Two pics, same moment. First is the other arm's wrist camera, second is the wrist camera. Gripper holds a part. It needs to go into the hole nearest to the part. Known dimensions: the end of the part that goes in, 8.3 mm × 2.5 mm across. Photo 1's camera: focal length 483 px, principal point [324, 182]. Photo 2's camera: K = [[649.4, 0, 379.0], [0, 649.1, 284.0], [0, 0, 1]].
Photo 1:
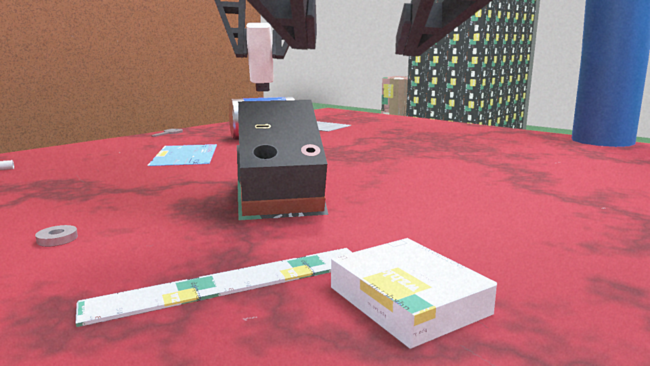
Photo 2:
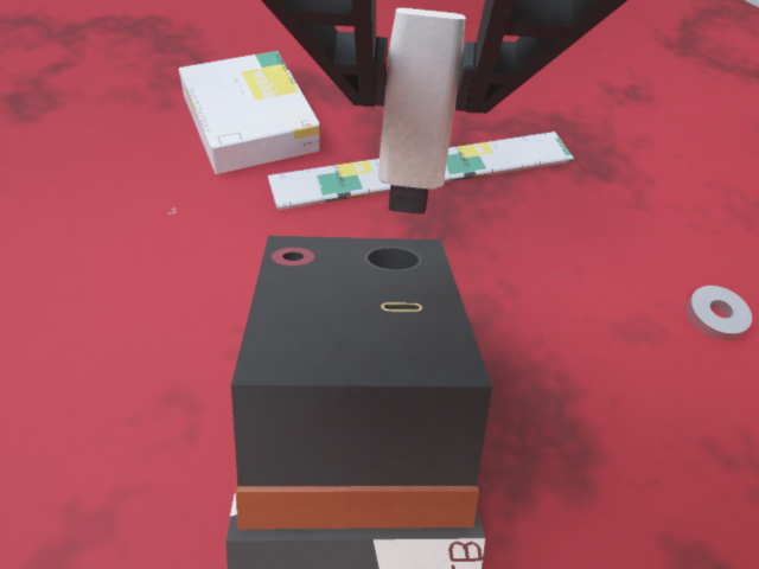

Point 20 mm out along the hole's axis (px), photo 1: [262, 99]
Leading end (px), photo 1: [262, 90]

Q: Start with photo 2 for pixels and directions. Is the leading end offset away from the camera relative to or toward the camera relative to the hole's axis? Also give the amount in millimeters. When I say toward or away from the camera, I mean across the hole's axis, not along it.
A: 1.5 mm toward

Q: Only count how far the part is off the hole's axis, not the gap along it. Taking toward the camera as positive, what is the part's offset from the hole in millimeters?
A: 1.5 mm
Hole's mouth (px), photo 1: [262, 126]
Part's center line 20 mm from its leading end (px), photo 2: [417, 120]
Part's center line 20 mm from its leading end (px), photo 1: [260, 59]

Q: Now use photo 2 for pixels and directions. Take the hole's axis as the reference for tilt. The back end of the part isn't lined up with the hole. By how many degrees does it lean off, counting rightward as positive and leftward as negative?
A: +2°

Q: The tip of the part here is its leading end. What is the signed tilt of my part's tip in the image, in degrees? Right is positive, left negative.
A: -2°
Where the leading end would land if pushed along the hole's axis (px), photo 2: [399, 310]

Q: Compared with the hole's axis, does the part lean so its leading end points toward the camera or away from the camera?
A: Away

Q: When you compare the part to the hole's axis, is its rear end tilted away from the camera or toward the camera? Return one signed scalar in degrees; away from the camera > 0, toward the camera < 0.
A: -3
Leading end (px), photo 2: [406, 210]
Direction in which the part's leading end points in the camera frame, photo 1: [-0.02, 0.79, 0.61]
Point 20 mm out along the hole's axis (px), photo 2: [407, 229]
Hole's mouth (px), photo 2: [401, 307]

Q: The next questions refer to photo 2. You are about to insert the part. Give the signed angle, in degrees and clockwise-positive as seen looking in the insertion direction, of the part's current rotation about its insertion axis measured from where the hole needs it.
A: +6°

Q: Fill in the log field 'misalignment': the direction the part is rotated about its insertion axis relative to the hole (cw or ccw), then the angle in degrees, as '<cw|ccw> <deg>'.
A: cw 6
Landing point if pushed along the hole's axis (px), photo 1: [263, 125]
